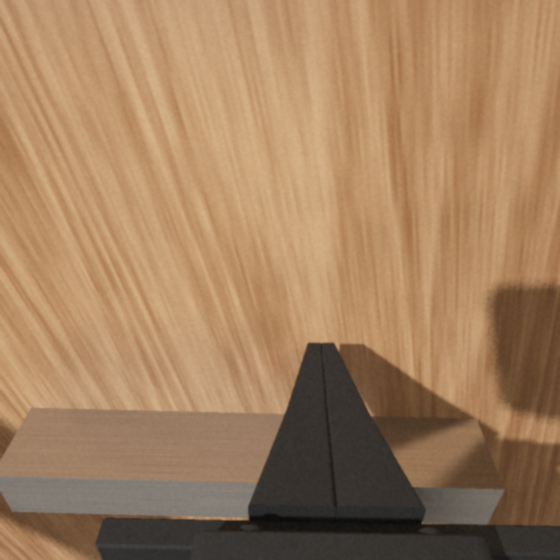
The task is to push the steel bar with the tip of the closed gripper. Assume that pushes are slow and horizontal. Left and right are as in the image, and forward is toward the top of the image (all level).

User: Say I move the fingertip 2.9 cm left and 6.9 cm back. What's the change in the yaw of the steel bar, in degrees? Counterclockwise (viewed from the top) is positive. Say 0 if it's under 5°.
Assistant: 0
